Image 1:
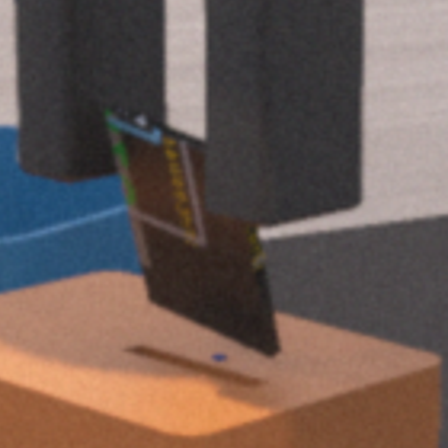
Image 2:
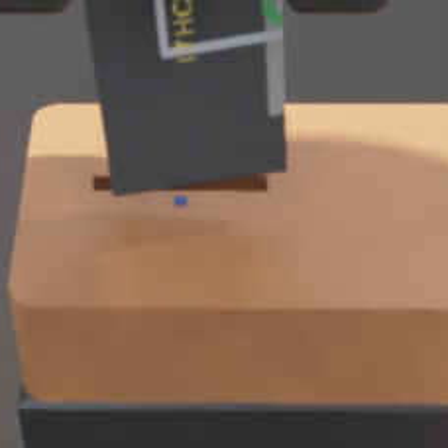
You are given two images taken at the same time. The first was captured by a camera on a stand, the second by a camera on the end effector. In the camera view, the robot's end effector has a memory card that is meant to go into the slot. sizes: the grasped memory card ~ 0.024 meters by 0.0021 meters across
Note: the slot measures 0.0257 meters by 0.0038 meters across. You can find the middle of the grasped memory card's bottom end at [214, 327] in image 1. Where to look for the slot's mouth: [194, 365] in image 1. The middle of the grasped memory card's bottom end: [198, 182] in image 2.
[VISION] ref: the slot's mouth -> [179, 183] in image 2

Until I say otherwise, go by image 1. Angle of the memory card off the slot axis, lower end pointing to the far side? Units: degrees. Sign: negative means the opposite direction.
21
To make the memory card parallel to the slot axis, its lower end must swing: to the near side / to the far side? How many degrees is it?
near side, 21 deg
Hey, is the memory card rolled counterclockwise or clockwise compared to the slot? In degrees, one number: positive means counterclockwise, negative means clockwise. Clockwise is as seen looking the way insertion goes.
0
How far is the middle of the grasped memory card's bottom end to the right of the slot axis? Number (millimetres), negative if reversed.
2.8
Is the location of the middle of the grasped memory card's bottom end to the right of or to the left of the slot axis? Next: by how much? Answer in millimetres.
right, 2.8 mm
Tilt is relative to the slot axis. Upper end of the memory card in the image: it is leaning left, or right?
left
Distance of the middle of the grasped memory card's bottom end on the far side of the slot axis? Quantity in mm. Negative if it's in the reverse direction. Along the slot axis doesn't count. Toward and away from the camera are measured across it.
5.8
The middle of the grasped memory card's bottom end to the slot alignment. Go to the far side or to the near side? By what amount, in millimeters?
near side, 5.8 mm
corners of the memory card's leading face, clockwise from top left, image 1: [149, 303], [159, 296], [281, 352], [271, 360]
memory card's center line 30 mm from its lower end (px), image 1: [176, 145]
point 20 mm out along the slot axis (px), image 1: [192, 222]
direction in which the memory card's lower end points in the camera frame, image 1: [0.11, 0.79, 0.61]
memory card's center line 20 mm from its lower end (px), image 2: [183, 12]
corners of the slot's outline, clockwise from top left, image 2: [92, 175], [266, 176], [268, 191], [91, 190]
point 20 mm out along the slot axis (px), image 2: [187, 36]
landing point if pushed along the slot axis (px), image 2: [196, 207]
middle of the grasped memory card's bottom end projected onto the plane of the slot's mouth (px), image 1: [214, 353]
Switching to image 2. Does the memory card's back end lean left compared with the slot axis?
yes
